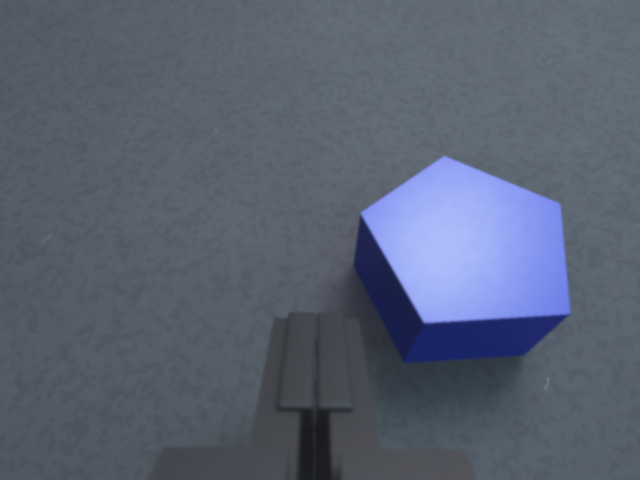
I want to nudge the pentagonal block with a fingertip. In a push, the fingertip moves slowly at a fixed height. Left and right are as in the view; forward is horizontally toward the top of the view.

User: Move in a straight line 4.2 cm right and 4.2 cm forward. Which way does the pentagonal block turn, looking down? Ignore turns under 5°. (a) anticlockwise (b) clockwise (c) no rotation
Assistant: b
